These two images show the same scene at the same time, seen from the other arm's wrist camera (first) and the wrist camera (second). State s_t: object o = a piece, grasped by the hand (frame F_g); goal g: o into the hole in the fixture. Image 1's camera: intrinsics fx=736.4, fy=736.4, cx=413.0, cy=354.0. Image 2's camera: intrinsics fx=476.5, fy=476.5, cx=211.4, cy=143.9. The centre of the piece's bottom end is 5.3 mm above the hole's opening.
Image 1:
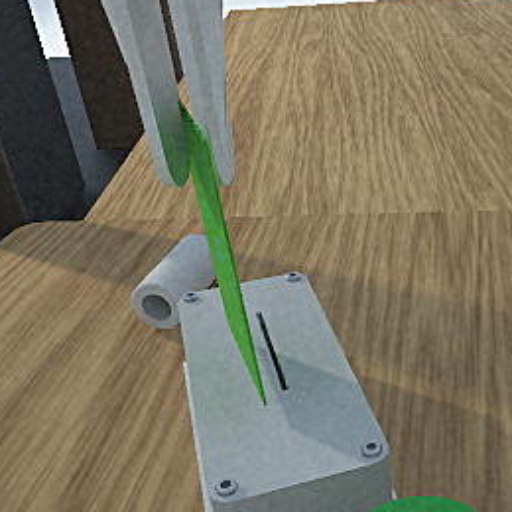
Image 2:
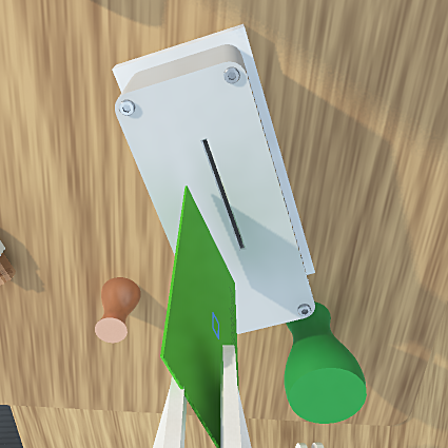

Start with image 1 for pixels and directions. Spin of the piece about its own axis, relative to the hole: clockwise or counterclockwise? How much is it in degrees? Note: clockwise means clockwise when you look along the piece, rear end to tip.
counterclockwise, 5°

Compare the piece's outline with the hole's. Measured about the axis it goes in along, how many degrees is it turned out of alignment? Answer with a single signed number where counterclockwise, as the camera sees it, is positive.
+5 degrees

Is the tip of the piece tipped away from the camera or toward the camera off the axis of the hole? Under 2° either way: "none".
none

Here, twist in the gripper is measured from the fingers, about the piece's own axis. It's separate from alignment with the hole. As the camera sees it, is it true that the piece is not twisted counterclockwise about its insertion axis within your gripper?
No

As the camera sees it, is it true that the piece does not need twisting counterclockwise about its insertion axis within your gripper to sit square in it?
Yes

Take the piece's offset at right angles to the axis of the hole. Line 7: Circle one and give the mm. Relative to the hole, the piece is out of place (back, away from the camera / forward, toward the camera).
Forward, toward the camera, 14 mm

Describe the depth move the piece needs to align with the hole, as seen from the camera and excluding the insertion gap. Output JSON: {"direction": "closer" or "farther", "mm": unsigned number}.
{"direction": "farther", "mm": 14}

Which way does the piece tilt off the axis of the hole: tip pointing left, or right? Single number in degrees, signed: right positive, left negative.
+1

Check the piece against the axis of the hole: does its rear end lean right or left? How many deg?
left, 1°

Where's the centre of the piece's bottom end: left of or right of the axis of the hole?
left

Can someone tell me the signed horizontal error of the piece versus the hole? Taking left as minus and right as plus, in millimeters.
-10 mm

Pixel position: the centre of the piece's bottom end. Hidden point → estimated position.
(246, 361)

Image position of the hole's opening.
(271, 347)

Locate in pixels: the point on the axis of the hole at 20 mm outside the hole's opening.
(262, 300)

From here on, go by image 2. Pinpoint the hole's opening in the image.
(224, 197)

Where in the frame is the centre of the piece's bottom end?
(211, 236)

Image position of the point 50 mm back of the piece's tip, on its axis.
(208, 324)

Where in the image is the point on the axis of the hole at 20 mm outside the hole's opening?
(225, 222)

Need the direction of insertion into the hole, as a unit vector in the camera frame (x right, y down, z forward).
[0.01, -0.38, 0.92]

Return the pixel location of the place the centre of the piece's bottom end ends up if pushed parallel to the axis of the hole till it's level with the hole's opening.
(211, 229)

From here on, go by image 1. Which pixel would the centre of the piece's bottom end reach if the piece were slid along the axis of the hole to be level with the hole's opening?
(248, 374)

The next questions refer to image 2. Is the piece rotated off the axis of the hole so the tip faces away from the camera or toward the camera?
toward

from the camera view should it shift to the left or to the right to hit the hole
to the right
